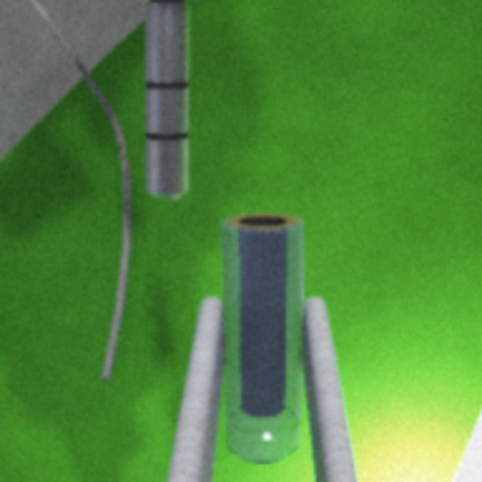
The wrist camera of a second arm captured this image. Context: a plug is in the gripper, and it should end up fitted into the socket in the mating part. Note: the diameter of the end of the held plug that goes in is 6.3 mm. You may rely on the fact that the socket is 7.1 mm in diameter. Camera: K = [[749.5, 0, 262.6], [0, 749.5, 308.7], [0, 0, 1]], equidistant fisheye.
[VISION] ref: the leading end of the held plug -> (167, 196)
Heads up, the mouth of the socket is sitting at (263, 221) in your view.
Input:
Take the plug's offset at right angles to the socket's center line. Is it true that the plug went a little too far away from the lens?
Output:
Yes
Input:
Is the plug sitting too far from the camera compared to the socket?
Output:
Yes
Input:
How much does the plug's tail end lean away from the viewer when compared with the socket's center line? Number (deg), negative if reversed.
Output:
-1
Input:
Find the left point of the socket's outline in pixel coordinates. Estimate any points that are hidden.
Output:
(238, 221)
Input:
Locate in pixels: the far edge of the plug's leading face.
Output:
(168, 194)
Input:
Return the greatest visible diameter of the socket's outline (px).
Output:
48
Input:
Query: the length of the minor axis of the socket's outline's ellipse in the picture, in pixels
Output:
10
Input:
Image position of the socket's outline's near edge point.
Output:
(264, 226)
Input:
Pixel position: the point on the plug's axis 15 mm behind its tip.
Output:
(167, 98)
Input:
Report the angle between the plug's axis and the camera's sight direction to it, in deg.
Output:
79
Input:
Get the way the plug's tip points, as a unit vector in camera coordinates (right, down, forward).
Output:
[-0.03, 0.94, 0.34]
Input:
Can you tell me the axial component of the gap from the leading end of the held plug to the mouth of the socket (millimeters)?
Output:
2.9
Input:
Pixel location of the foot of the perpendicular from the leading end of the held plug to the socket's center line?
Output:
(263, 201)
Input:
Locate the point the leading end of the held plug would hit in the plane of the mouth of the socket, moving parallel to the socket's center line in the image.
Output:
(167, 215)
